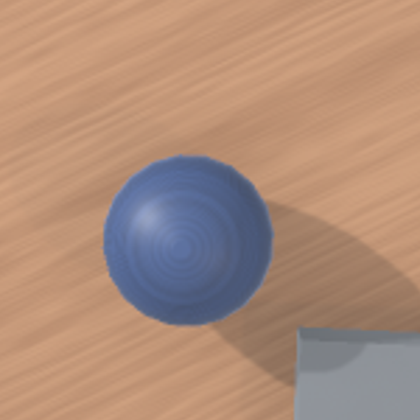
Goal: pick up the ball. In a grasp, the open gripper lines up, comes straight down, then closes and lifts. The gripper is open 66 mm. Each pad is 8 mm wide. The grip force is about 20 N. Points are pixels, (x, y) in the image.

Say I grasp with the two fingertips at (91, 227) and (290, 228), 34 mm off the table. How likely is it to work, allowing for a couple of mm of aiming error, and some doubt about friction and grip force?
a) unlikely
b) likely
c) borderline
b
